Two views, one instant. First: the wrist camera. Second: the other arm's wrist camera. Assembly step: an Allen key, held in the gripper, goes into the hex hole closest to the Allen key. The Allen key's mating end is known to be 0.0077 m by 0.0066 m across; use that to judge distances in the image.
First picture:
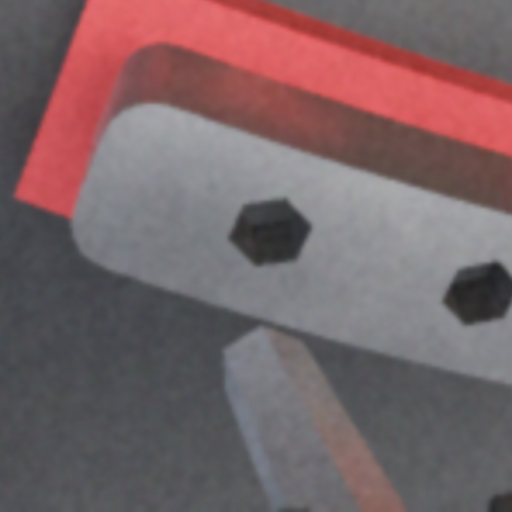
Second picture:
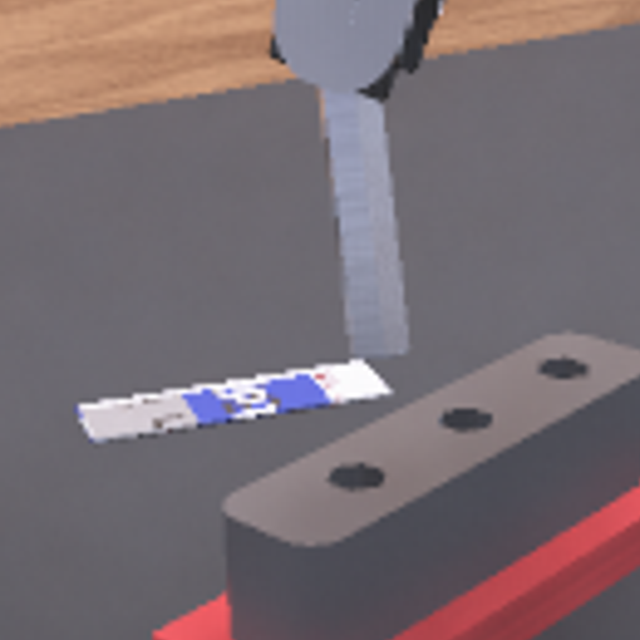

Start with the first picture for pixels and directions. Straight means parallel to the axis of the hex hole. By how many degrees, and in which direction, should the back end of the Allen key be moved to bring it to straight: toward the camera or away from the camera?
10°, away from the camera

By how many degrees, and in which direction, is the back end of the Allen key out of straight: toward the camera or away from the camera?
10°, toward the camera

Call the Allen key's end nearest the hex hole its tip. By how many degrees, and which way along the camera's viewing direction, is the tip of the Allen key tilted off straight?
10° away from the camera

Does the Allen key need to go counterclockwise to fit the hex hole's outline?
No

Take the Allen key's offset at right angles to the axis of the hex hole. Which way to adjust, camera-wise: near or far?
Near.

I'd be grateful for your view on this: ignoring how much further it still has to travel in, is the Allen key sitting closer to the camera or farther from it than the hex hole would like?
farther

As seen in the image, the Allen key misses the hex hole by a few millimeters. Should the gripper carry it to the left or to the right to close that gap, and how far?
To the right, 1.5 mm

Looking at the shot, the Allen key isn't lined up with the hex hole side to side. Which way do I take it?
Right

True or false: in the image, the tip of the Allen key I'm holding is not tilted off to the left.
False

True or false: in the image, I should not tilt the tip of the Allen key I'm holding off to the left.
True
